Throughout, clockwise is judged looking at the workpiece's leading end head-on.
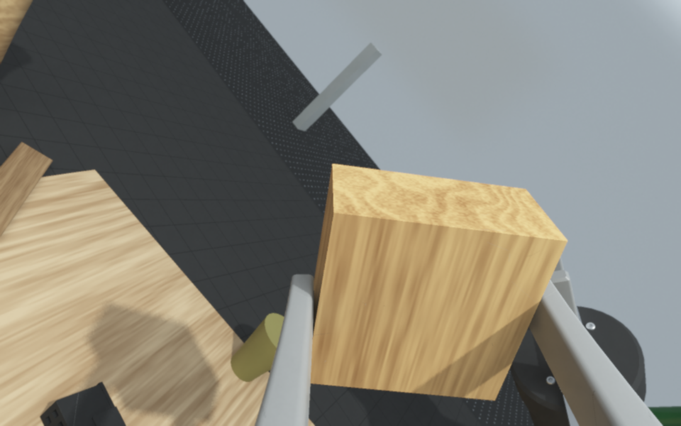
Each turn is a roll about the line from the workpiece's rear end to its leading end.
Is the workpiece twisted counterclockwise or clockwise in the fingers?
Counterclockwise
